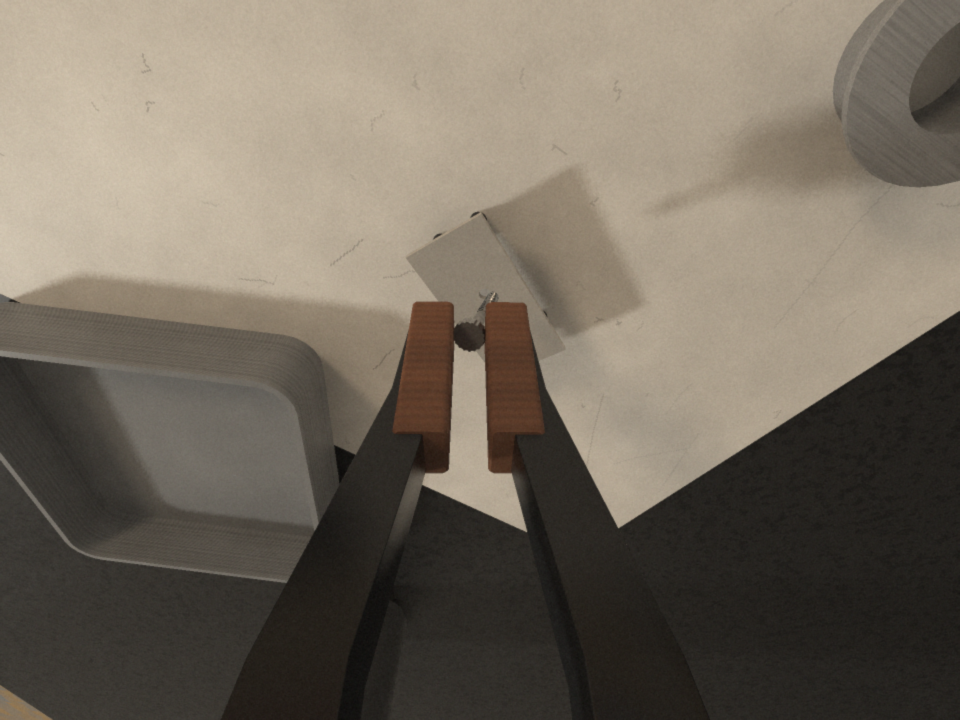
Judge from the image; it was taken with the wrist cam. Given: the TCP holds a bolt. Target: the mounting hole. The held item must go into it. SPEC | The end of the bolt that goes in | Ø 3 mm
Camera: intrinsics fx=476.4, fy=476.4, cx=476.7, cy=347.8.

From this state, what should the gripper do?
Swing the bolt's back end 10.8° right and 7.7° to the far side, pivoting on its tip. Shift the bolt 0.0023 m left and 0.0060 m to the far side. Then slide it straight in.
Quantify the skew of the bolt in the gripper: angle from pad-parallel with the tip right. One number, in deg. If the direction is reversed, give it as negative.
15.2
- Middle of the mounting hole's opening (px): (484, 294)
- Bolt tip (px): (493, 296)
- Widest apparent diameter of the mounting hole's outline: 12 px
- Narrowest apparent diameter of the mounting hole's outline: 10 px
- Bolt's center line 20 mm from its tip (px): (473, 329)
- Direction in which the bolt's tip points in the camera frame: [0.25, -0.45, 0.85]
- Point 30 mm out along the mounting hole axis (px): (476, 359)
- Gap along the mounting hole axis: 0.0110 m
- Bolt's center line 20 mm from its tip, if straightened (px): (488, 342)
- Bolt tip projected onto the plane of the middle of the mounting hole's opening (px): (495, 276)
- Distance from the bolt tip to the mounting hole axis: 0.0065 m
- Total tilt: 13.2°
